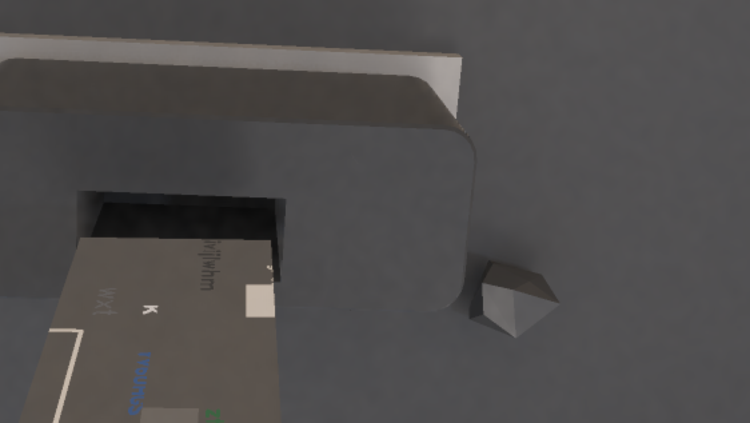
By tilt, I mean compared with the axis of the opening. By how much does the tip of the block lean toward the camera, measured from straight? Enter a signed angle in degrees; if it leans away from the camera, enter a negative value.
5°
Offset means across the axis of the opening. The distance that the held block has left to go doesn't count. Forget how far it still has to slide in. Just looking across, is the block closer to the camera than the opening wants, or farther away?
closer
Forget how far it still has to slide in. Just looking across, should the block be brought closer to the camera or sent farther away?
farther away
